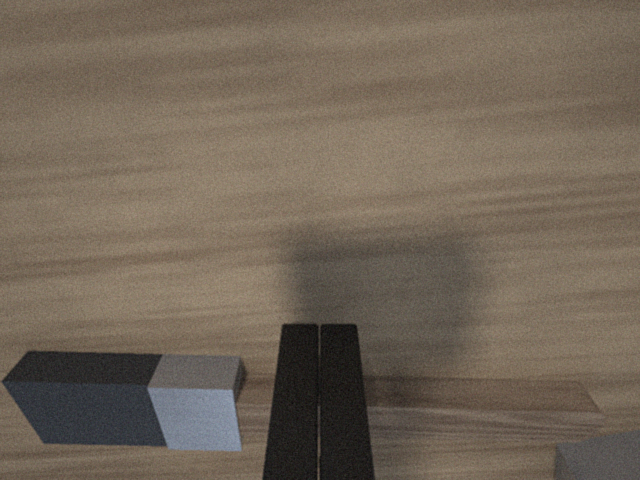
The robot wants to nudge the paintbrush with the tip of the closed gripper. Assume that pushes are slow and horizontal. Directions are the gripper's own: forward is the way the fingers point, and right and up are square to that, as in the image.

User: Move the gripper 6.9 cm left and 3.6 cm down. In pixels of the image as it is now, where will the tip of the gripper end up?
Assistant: (117, 407)

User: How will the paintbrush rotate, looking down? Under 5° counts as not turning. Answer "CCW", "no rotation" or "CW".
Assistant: CCW

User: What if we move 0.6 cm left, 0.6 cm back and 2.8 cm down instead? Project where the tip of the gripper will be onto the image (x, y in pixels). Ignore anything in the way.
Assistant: (298, 412)

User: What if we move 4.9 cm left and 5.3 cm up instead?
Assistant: (87, 154)

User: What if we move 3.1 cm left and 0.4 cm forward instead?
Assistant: (216, 323)
